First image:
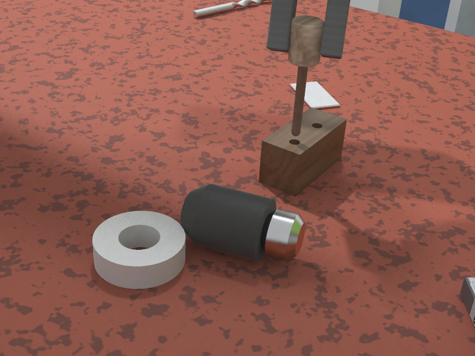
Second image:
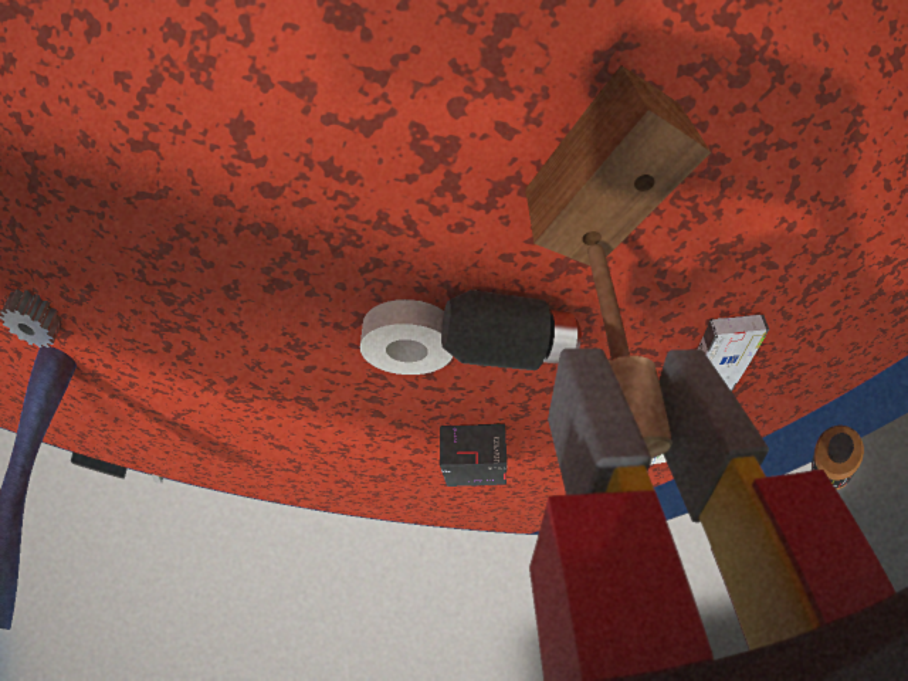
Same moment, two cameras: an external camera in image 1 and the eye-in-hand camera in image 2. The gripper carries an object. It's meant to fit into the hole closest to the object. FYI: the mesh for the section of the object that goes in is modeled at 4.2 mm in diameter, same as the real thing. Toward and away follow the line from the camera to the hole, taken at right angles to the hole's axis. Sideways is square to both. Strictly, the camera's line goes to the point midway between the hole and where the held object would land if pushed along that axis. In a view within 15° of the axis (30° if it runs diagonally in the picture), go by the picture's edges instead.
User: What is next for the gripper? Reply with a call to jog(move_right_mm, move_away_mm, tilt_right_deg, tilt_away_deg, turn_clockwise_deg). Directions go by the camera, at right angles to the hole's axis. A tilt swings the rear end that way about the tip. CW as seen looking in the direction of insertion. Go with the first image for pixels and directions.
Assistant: jog(0.0, -0.3, 0, 0, 0)
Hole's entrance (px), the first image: [294, 142]
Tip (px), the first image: [295, 135]
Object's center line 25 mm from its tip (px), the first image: [301, 84]
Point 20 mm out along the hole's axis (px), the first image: [299, 101]
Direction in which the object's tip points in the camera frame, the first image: [-0.05, 0.85, 0.53]
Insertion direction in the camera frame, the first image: [-0.05, 0.85, 0.53]
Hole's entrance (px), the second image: [591, 238]
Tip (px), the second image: [594, 246]
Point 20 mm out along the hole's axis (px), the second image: [607, 300]
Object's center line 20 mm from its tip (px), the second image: [610, 310]
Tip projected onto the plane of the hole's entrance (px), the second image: [592, 237]
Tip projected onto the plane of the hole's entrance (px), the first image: [294, 141]
